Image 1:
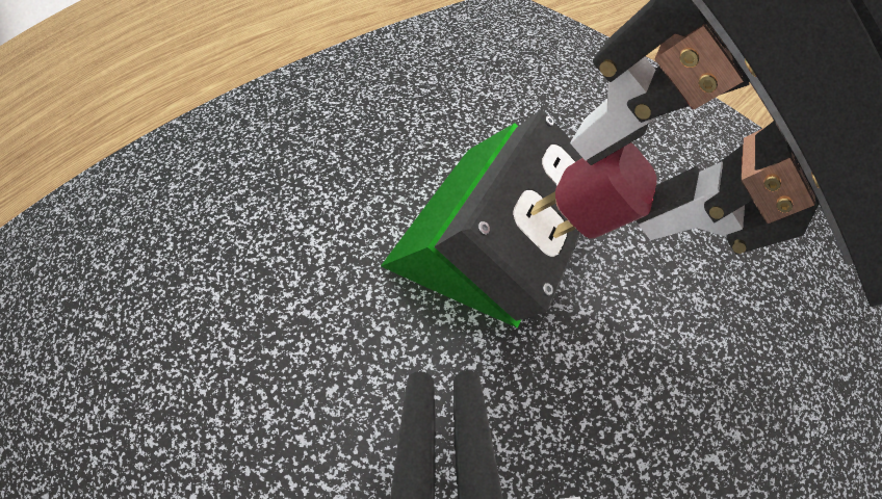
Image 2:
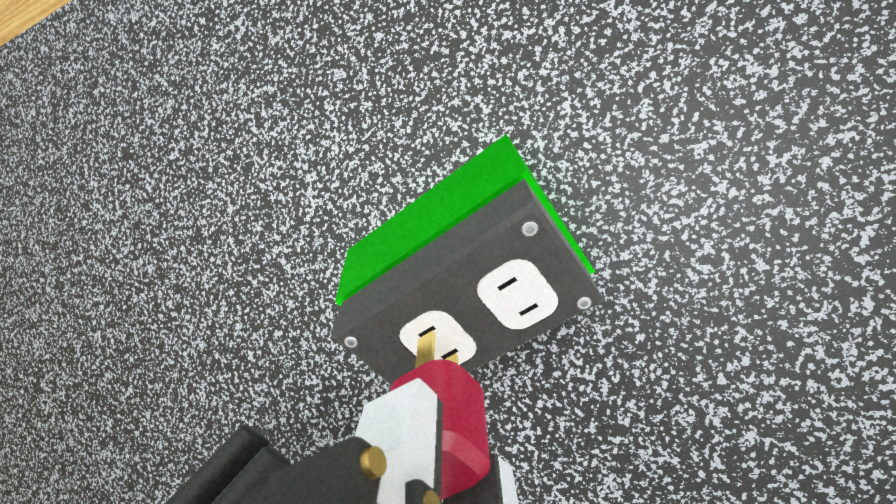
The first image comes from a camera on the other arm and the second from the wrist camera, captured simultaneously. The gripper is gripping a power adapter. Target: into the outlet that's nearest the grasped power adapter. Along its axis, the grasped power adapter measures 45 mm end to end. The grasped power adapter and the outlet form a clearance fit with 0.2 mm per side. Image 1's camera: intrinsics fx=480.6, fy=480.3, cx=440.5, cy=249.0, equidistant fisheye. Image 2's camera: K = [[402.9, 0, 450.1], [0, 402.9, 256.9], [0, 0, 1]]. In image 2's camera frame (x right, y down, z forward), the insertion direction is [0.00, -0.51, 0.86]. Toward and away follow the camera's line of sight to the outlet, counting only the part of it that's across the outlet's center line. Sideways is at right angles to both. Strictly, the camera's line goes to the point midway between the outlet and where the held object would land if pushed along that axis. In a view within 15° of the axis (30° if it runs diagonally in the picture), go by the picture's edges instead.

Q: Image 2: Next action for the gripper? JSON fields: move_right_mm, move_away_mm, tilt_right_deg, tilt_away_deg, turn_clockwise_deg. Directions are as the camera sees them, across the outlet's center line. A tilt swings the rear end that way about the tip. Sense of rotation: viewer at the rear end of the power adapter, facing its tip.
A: {"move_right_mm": -0.1, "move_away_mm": 0.1, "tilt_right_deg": 0, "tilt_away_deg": 0, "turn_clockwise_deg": 0}
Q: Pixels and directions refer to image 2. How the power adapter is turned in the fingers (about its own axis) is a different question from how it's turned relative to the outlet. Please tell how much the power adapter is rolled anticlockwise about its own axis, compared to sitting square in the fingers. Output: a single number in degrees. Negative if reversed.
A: 3
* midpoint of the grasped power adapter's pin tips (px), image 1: [545, 220]
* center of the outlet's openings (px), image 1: [541, 222]
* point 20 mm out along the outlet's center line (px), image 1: [579, 203]
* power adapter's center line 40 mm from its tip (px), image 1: [626, 178]
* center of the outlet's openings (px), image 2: [438, 343]
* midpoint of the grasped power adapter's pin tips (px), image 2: [438, 346]
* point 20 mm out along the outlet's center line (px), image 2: [436, 389]
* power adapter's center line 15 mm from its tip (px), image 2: [437, 380]
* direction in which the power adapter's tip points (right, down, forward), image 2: [0.00, -0.51, 0.86]
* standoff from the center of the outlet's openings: 2 mm
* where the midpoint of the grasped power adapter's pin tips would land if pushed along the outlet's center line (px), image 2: [438, 343]
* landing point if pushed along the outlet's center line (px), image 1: [542, 222]
